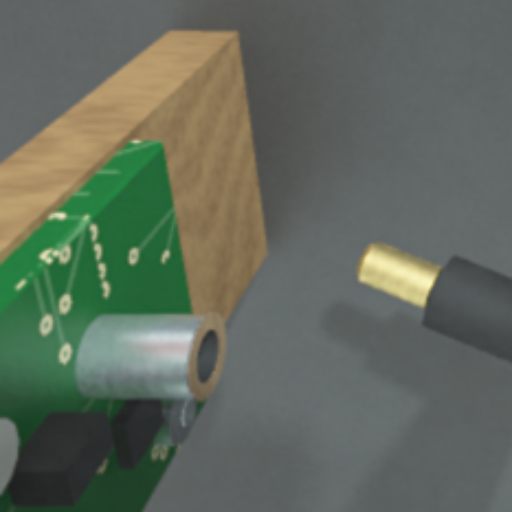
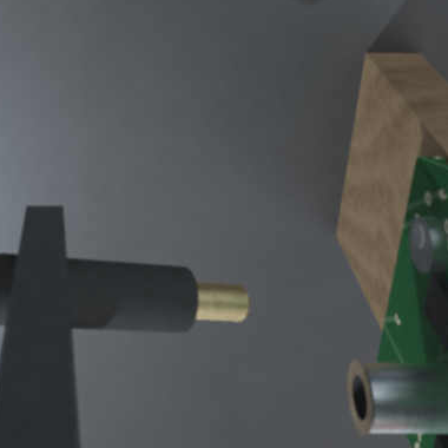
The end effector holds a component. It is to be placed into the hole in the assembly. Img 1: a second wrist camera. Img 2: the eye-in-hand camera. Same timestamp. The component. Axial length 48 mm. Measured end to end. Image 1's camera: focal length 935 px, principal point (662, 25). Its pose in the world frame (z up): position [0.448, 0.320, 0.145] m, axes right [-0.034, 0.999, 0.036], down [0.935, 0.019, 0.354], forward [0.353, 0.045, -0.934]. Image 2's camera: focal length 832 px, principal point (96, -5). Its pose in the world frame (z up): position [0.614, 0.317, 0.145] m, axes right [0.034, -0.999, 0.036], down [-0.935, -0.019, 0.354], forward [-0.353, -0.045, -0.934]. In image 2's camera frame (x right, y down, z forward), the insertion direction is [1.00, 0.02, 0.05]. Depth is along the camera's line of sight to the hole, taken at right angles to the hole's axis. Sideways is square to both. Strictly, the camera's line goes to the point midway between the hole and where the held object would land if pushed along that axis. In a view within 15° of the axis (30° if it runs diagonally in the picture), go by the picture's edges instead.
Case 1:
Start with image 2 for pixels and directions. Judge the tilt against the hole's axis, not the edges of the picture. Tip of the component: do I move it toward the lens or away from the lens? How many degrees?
Toward the lens, 20.9°
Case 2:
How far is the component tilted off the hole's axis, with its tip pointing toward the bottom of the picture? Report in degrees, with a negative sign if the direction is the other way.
1.6
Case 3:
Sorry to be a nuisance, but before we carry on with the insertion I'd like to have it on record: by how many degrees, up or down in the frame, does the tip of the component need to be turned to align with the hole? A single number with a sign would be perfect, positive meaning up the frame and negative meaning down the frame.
+1.6°
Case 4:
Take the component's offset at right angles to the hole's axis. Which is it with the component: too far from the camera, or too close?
Too far from the camera, 13.5 mm.
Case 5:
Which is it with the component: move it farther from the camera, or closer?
Move it closer to the camera, 13.5 mm.
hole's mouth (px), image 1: (207, 356)
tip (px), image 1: (364, 259)
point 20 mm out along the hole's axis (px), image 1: (387, 356)
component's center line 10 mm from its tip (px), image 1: (433, 287)
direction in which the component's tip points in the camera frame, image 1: [-0.93, -0.35, 0.09]
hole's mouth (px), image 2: (359, 397)
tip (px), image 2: (243, 302)
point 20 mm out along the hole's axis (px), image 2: (217, 397)
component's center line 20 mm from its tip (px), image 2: (130, 296)
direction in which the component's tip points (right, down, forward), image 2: [0.92, 0.18, 0.36]
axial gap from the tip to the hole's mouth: 12.6 mm
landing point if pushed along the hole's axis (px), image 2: (321, 303)
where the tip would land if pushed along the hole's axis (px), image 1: (267, 258)
